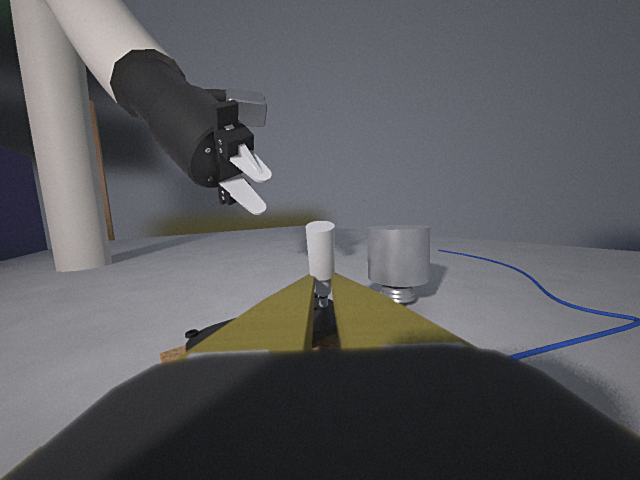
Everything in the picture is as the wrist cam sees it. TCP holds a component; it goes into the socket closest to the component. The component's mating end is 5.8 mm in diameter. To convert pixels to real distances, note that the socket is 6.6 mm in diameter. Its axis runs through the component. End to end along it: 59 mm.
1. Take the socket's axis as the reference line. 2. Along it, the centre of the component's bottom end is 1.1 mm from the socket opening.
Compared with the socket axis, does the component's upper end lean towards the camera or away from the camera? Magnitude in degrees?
towards, 19.1 degrees

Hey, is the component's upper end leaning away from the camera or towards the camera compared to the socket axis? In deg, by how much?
towards, 19.1 degrees

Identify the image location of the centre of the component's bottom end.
(323, 304)

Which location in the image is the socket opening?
(317, 308)

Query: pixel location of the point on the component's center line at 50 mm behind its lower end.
(320, 239)

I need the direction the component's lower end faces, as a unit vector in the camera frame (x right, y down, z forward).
[0.04, 0.90, 0.44]

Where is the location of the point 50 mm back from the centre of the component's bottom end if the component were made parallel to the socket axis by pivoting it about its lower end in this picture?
(320, 232)

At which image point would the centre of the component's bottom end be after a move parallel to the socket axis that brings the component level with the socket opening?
(323, 306)
